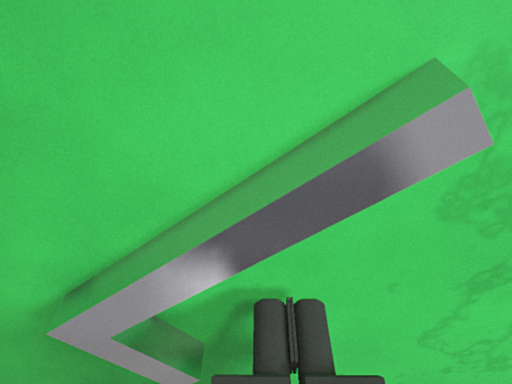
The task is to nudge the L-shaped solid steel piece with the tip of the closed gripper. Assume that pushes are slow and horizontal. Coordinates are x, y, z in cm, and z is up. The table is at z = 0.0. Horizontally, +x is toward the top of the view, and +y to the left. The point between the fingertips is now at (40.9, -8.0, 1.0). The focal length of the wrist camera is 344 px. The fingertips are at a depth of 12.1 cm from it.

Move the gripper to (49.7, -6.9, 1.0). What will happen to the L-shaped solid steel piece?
It slides, and turns counterclockwise by about 30° (seen from above).

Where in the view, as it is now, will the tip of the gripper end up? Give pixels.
(257, 37)

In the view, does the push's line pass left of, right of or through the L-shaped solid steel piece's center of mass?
Right of it
